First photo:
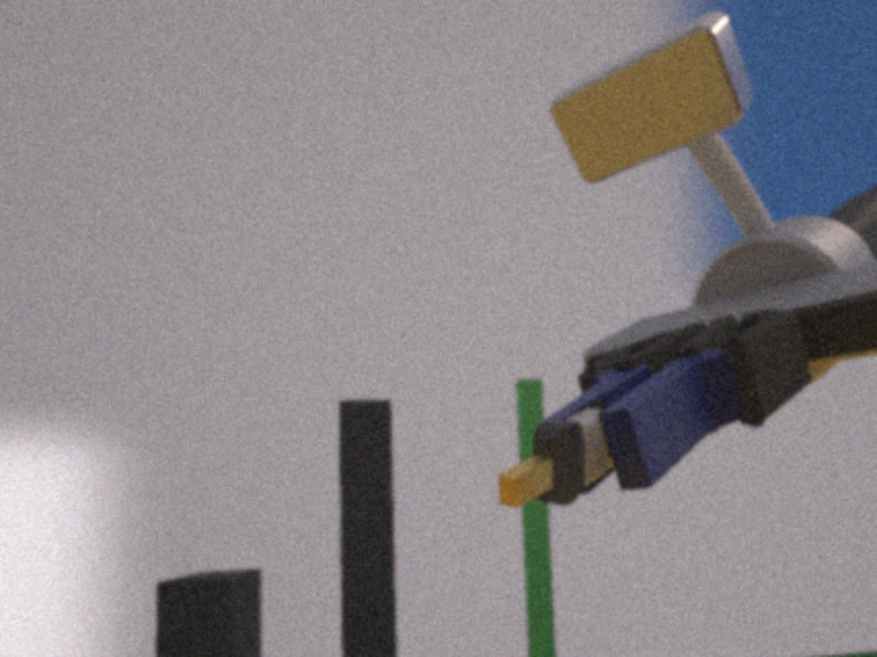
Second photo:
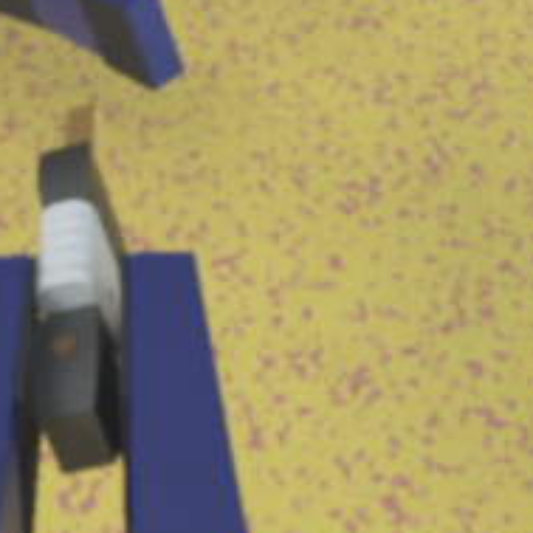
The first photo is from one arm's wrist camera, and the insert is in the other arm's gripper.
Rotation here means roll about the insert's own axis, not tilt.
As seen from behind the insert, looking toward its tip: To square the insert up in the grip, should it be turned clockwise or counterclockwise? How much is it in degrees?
15 degrees clockwise
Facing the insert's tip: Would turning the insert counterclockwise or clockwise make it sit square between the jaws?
Counterclockwise
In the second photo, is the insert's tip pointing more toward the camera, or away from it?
Away
